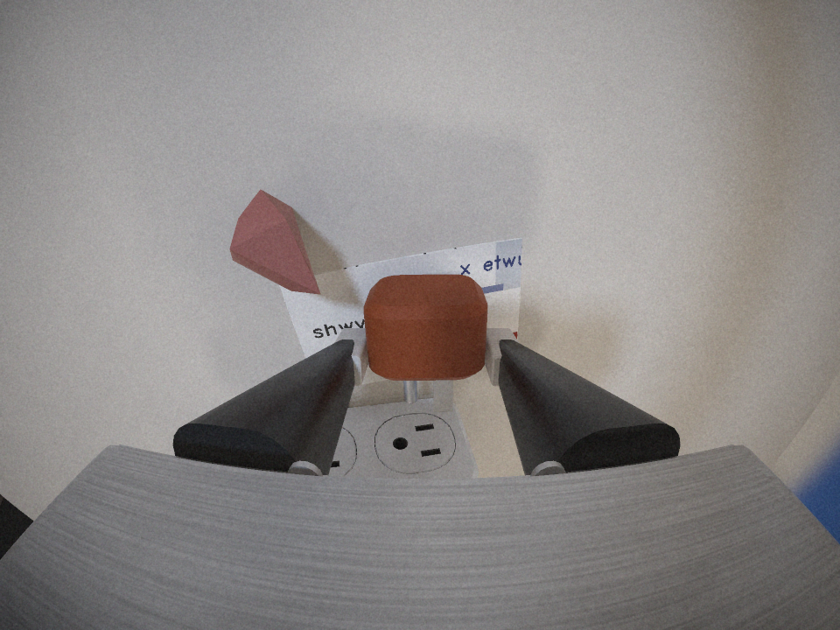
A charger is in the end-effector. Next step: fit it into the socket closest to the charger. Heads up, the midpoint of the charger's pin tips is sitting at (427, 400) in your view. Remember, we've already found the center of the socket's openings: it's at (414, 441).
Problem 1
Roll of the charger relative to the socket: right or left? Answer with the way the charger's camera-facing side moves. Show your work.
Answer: Across its tip, its midline runs from (404, 400) to (451, 399)
Matched to the socket, that would run from (404, 403) to (450, 397)
So it's rolled about 11° left
Final answer: left
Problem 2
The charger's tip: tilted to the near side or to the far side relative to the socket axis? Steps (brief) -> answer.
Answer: Tip at (427, 400)
30 mm back along its center line: (426, 323)
If it were straight, that would be at (430, 332)
The difference has a component of 10.7 px to the far side
At about 1.97 px/mm, that's 10.7 / 1.97 = 5.4 mm
Its tail end leans asin(5.4 / 30) = 10° that way, so its tip points to the near side
Final answer: near side
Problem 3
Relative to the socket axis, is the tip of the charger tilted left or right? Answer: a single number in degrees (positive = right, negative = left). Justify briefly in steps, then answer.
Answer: Tip at (427, 400)
30 mm back along its center line: (426, 323)
If it were straight, that would be at (430, 332)
The difference has a component of 3.7 px left
At about 3.28 px/mm, that's 3.7 / 3.28 = 1.1 mm
Its tail end leans asin(1.1 / 30) = 2° that way, so its tip points right
Final answer: 2
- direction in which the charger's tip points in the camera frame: [0.02, 0.91, 0.42]
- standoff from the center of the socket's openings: 25.4 mm
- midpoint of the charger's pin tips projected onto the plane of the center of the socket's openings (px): (426, 442)
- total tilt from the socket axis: 11°
